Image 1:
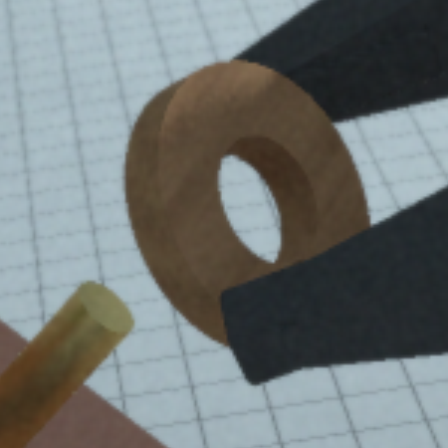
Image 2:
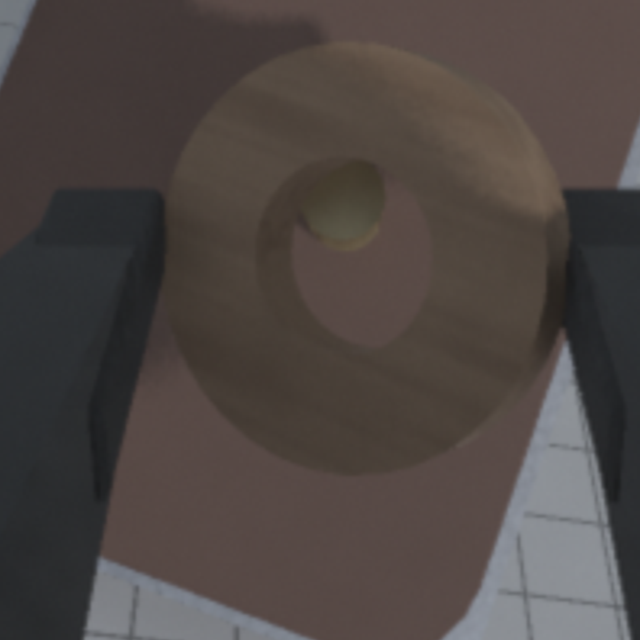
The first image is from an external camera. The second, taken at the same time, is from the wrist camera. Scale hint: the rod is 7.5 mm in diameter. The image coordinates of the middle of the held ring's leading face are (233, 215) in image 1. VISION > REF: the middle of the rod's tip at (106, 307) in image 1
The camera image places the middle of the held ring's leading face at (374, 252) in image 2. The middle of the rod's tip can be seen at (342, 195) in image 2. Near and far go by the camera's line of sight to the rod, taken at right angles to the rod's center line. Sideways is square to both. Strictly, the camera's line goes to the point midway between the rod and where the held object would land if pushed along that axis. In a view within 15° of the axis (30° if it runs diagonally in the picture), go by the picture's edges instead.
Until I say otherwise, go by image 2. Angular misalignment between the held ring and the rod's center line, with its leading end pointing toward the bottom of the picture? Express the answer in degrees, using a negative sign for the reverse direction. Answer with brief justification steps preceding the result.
Leading end at (374, 252)
10 mm back along its center line: (313, 258)
If it were straight, that would be at (376, 246)
The difference has a component of 11.6 px toward the bottom of the picture
At about 14.65 px/mm, that's 11.6 / 14.65 = 0.8 mm
Its tail end leans asin(0.8 / 10) = 5° that way, so its leading end points toward the top of the picture
Answer: -5
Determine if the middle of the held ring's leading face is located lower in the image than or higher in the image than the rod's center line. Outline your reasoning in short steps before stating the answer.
Leading end at (374, 252), rod at (342, 195)
Gap along the axis ≈ 15.9 mm
Pushed straight on, it lands at (372, 259)
Its miss has a component of 64.0 px toward the bottom of the picture
Scale that way ≈ 11.61 px/mm
Offset = 64.0 / 11.61 = 5.5 mm
Answer: lower
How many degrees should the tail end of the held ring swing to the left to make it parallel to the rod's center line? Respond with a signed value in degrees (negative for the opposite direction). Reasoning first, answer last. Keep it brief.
Leading end at (374, 252)
10 mm back along its center line: (313, 258)
If it were straight, that would be at (376, 246)
The difference has a component of 63.5 px to the left
At about 14.59 px/mm, that's 63.5 / 14.59 = 4.4 mm
Its tail end leans asin(4.4 / 10) = 26° that way, so its leading end points to the right
Answer: -26
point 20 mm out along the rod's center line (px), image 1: (219, 182)
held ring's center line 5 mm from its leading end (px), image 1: (264, 201)
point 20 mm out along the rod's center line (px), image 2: (339, 174)
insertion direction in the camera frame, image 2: [0.00, 0.18, 0.98]
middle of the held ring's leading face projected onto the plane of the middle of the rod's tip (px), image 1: (144, 312)
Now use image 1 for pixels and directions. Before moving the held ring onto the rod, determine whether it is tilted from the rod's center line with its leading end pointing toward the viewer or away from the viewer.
away
